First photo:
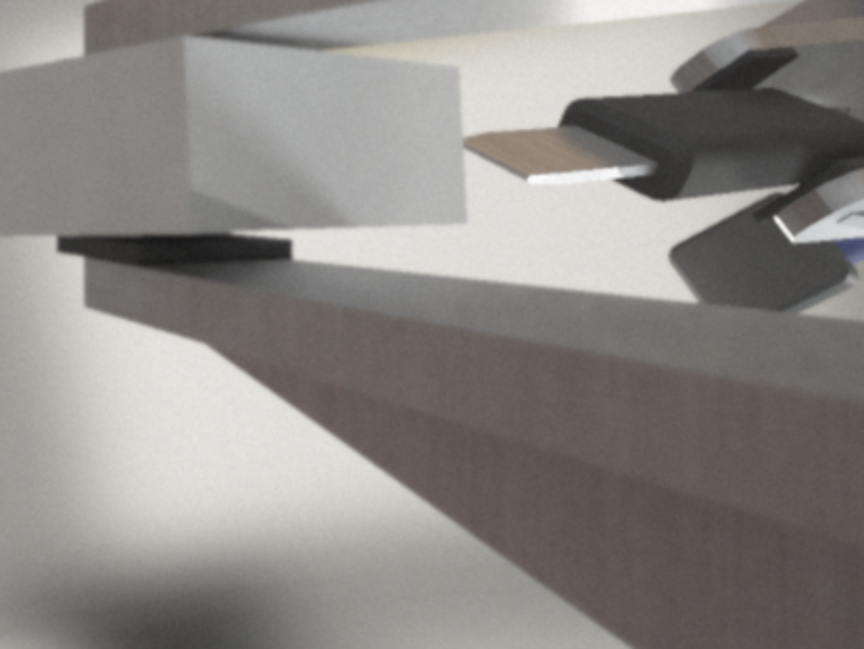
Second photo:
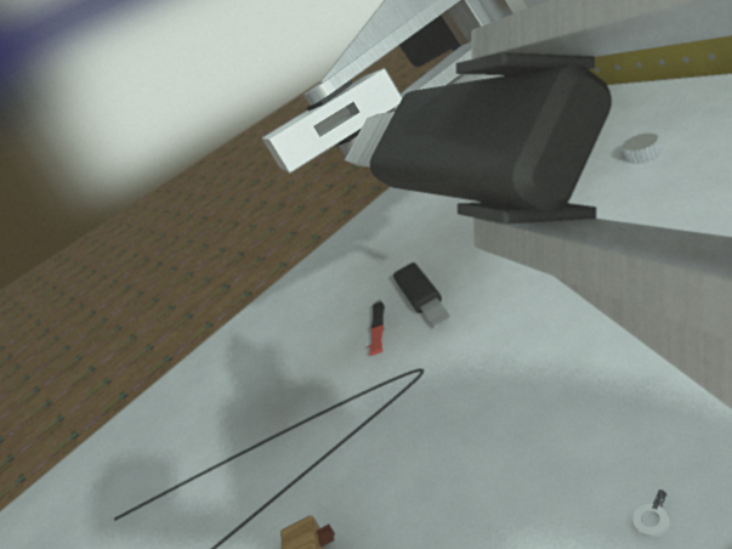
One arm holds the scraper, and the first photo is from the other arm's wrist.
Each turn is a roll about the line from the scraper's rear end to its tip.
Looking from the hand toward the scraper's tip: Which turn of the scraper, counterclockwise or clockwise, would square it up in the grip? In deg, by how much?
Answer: 30° counterclockwise
